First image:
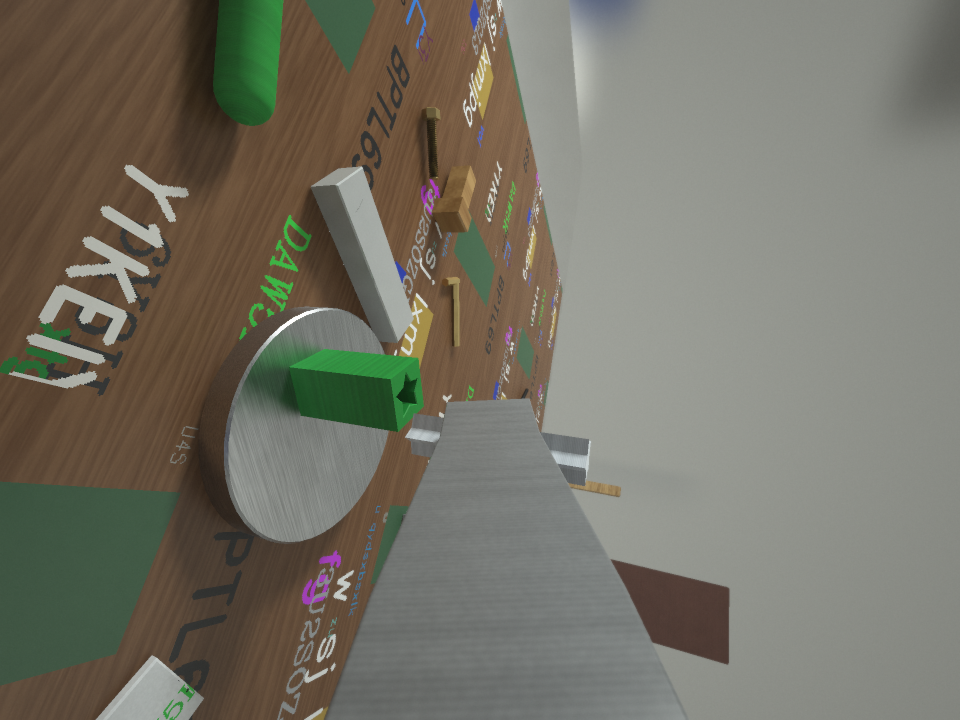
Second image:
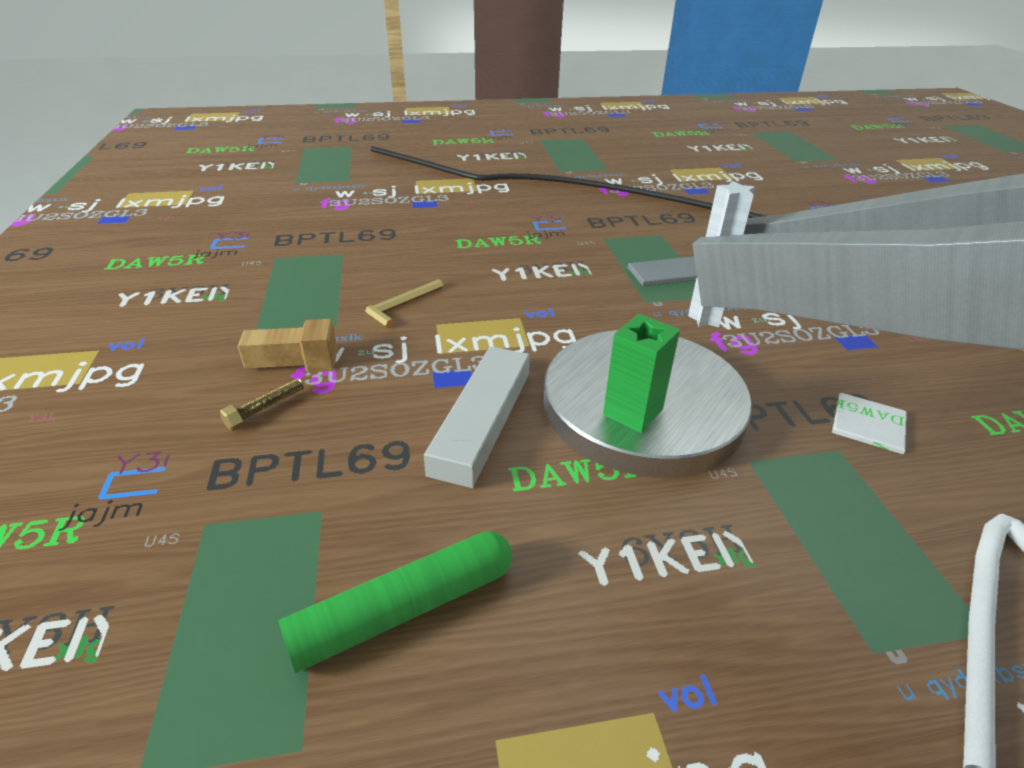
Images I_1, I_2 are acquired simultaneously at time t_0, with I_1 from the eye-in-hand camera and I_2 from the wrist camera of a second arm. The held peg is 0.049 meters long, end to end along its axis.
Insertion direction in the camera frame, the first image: [-0.94, -0.09, 0.34]
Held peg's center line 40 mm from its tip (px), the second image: (731, 214)
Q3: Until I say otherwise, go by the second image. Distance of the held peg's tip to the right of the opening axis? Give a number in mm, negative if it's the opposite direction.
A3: 20
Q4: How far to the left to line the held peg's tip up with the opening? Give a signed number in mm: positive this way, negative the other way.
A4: 20
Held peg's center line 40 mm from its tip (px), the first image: (553, 454)
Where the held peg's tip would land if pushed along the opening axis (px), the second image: (697, 351)
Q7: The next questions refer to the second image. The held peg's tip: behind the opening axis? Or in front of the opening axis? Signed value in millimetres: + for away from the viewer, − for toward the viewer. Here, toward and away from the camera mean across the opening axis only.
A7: -7
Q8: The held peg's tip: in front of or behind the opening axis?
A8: In front
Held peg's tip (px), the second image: (705, 319)
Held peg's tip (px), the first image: (415, 432)
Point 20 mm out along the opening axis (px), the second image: (655, 287)
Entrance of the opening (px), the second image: (647, 331)
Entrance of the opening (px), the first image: (408, 393)
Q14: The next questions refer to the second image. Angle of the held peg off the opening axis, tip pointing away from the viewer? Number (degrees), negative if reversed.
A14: 0
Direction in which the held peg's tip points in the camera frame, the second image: [-0.02, 0.79, 0.62]
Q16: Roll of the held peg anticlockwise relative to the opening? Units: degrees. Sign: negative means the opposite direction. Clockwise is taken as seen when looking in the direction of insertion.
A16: 0
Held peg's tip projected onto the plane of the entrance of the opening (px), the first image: (373, 425)
